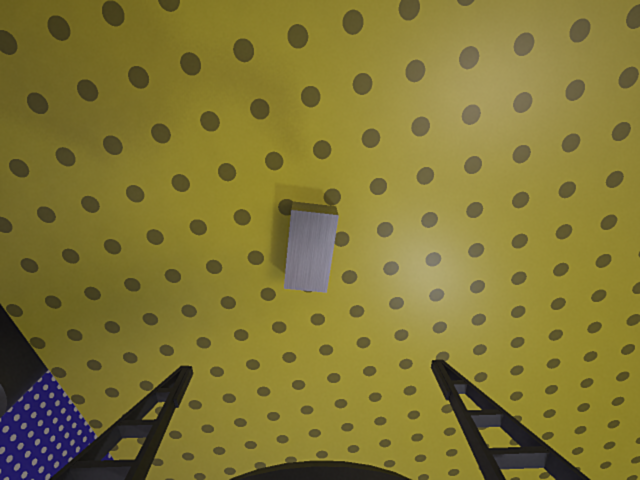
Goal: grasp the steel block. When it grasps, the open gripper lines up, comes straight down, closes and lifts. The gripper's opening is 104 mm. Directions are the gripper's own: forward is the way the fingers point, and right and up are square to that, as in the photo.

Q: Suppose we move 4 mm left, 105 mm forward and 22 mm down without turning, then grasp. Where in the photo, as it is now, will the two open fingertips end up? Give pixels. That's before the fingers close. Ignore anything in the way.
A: [239, 287] and [374, 285]

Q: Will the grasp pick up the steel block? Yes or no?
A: No
